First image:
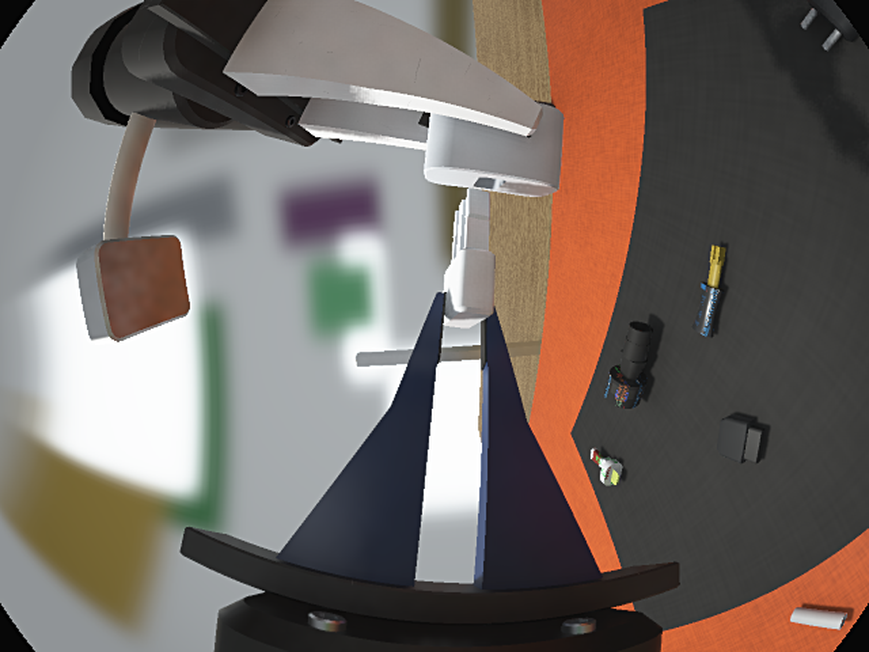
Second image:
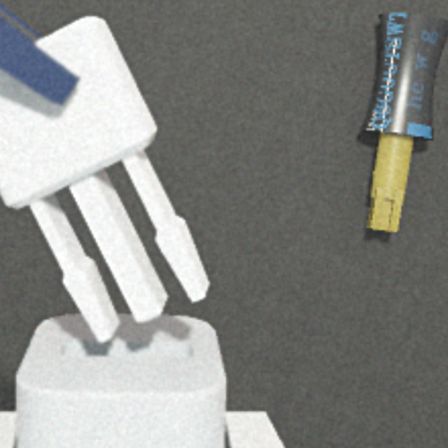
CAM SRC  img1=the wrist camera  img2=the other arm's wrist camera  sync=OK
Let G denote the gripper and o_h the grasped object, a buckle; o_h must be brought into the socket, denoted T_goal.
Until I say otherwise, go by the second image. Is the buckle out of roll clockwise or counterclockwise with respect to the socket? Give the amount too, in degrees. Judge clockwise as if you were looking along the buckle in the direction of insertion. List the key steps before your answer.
Across its tip, its midline runs from [104, 334] to [206, 289]
Matched to the socket, that would run from [103, 336] to [207, 287]
So it's rolled about 10° clockwise
Answer: Clockwise, 10 deg
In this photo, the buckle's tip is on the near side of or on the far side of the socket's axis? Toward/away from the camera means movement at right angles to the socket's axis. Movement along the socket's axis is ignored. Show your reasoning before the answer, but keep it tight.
The second image: tip at [154, 312], socket at [127, 348]
The first image: tip at [471, 203], socket at [488, 183]
Let g be the gap along the axis, d the offset away from the second image's camera, and s the offset to the right in the second image
s ≈ 3.5 mm
In the second image it looks 4.7 mm out along the axis: 0.96 g + 0.28 d = 4.7
In the first image it looks -4.4 mm across the axis (right is positive): 0.99 d - 0.13 s = -4.4
Solving: g = 6.1 mm, d = -4.0 mm
Answer: Near side
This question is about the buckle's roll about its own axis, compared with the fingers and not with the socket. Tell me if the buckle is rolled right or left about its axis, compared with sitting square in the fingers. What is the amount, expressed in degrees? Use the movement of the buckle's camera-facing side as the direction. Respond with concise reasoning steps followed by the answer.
Across its tip, its midline runs from [104, 334] to [206, 289]
Square in the fingers, that would run from [103, 336] to [207, 287]
So it's rolled about 9° left
Answer: Left, 9 deg
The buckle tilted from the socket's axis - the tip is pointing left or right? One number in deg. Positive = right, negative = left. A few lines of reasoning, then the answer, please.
Tip at [154, 312]
20 mm back along its center line: [84, 171]
If it were straight, that would be at [157, 155]
The difference has a component of 73.2 px left
At about 8.07 px/mm, that's 73.2 / 8.07 = 9.1 mm
Its tail end leans asin(9.1 / 20) = 27° that way, so its tip points right
Answer: 27
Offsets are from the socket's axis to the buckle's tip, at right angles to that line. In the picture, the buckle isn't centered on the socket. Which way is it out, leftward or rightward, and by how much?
Rightward, 3.5 mm
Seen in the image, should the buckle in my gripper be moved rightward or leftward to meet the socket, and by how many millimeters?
Leftward, 3.5 mm
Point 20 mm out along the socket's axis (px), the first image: [480, 250]
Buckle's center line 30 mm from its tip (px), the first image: [466, 298]
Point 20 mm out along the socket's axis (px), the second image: [129, 198]
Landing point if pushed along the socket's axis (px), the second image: [153, 357]
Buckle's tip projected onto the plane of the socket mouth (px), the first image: [473, 183]
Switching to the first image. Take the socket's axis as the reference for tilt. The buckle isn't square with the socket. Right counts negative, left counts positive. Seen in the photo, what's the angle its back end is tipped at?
-3°
